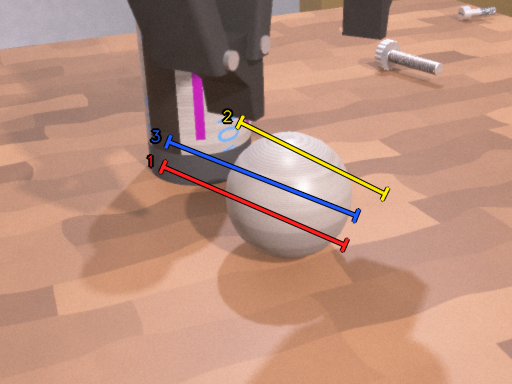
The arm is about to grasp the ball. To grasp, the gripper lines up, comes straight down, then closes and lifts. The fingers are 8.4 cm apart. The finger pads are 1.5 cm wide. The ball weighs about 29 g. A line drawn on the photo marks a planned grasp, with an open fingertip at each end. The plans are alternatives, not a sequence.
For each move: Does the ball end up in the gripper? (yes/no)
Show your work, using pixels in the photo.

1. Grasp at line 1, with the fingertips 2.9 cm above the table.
Open fingertips: (163, 166) and (344, 245)
Way in: clear.
The fingers overlap it by 1.2 cm from their tips.
They only catch its edge, so the first finger pushes it aside.
Answer: no

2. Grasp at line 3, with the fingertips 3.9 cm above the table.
Open fingertips: (168, 141) and (356, 215)
Way in: clear.
The fingers overlap it by 0.2 cm from their tips.
They meet a corner or a slope.
That's too steep for friction to hold.
Answer: no
